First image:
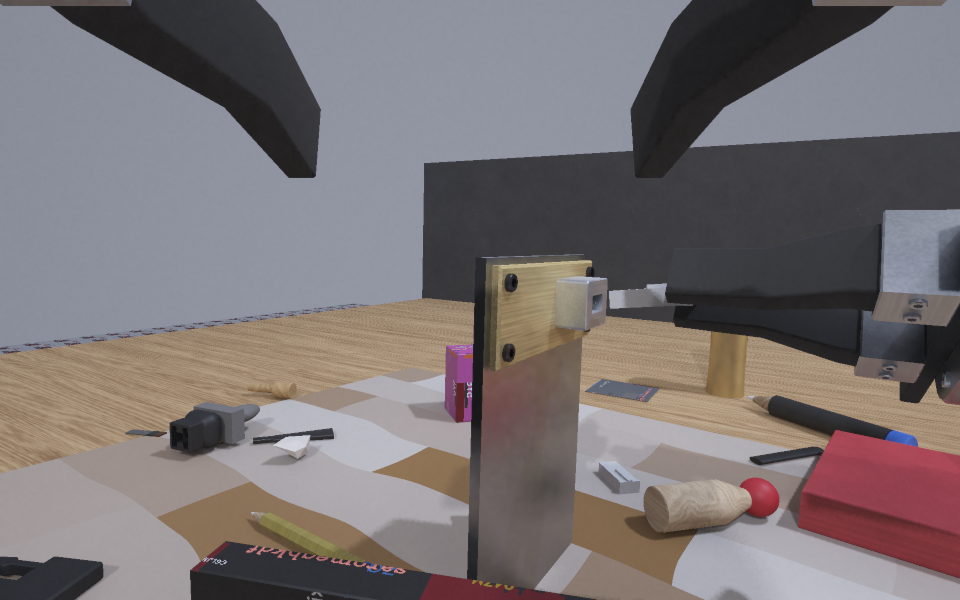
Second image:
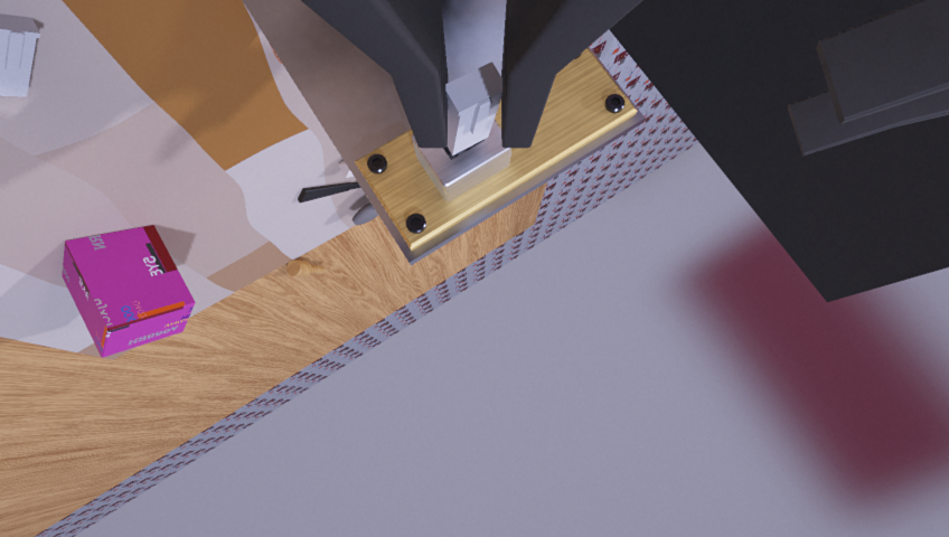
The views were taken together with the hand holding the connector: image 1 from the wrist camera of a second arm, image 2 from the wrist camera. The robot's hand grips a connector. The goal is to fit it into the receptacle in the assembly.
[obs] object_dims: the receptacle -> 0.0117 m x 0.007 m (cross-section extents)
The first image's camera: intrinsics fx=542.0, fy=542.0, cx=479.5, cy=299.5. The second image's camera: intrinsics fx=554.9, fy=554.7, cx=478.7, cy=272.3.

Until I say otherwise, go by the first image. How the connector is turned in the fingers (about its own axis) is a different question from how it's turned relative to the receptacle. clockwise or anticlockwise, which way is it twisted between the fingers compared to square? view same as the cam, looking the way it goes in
anticlockwise
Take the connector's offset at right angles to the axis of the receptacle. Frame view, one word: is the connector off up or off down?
up
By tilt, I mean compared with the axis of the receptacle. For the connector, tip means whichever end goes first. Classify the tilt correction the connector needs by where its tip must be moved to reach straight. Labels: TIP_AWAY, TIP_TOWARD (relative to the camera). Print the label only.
TIP_TOWARD
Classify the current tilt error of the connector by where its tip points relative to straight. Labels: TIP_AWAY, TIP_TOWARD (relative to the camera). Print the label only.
TIP_AWAY
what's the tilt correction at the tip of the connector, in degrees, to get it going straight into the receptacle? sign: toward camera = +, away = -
+4°
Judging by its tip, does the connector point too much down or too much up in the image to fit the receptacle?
down
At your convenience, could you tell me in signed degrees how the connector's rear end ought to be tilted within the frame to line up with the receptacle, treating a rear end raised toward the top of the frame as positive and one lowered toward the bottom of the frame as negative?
-8°
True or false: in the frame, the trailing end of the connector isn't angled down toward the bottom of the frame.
True
